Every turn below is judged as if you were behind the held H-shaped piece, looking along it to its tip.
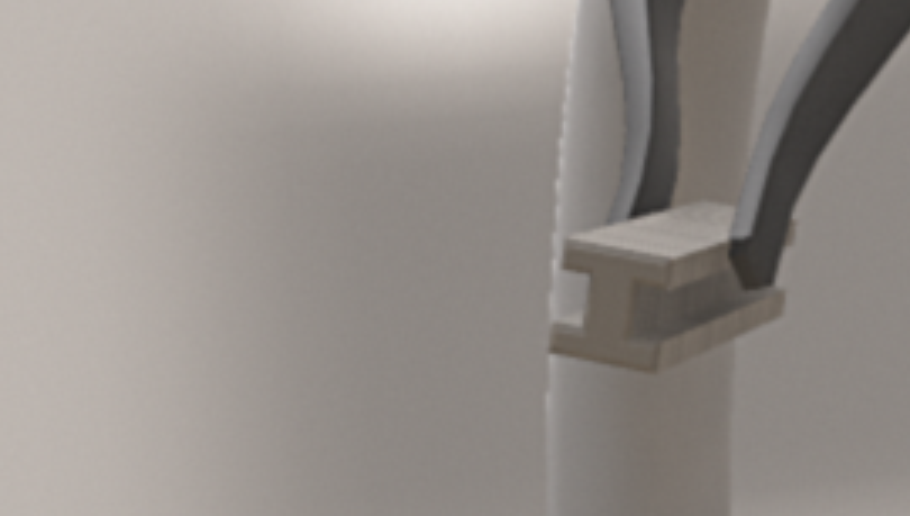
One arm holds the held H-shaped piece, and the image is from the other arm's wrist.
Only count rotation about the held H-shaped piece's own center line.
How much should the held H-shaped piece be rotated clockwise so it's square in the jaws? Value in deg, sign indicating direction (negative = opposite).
17
